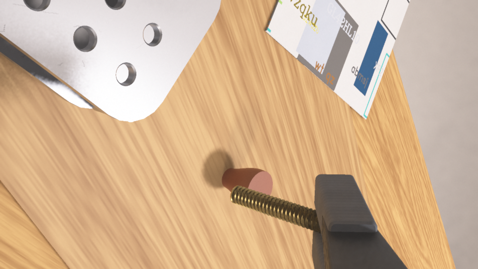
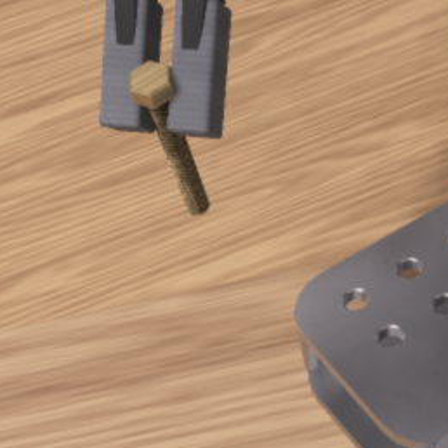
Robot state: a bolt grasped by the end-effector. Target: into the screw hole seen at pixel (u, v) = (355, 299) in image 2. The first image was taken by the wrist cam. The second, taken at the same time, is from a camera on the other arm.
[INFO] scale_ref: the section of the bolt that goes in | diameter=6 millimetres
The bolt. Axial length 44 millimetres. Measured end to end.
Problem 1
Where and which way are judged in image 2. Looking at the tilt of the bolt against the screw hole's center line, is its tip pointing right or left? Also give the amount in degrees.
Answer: 3.0° right

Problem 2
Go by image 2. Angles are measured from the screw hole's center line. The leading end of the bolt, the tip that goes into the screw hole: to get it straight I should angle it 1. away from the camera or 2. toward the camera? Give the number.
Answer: 2

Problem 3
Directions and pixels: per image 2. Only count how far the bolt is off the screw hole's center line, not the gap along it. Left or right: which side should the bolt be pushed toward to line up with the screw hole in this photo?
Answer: right

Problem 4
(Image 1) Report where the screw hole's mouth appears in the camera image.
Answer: (126, 74)

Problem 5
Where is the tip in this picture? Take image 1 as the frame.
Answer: (235, 194)

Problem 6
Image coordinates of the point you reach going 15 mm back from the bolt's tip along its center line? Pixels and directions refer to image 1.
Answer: (275, 207)

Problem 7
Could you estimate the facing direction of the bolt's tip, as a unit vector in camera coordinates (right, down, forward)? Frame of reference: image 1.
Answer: [-0.78, -0.19, 0.59]

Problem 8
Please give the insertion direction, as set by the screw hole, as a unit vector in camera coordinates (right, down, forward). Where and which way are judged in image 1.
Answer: [-0.71, -0.20, 0.67]

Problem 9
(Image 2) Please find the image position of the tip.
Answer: (198, 207)

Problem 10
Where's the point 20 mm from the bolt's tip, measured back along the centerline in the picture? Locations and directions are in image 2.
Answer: (178, 152)

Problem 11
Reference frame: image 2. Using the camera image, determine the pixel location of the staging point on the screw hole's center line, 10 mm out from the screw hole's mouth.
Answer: (352, 274)

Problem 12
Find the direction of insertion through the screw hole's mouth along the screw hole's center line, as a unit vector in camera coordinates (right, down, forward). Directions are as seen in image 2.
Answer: [0.08, 0.54, 0.84]

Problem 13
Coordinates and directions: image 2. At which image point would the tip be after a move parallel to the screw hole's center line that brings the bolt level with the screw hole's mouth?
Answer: (229, 314)

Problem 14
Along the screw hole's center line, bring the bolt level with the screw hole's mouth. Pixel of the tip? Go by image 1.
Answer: (157, 162)
